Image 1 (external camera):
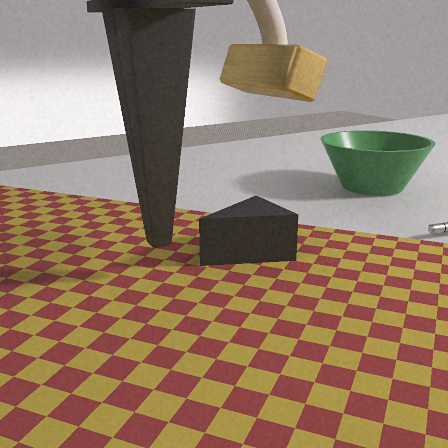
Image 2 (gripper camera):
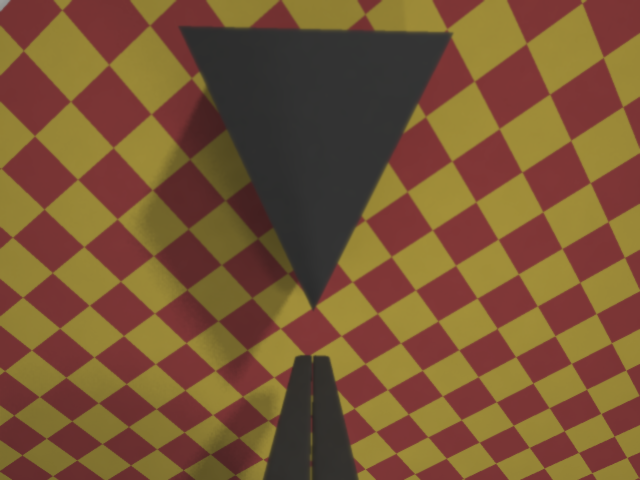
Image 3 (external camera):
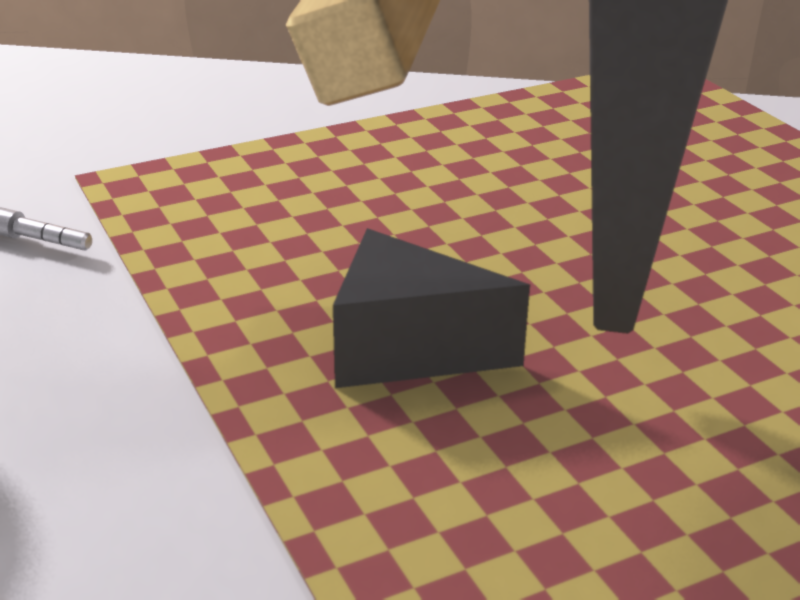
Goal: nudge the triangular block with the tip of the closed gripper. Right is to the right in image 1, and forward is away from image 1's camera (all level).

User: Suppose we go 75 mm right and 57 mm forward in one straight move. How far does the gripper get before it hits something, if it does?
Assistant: About 19 mm
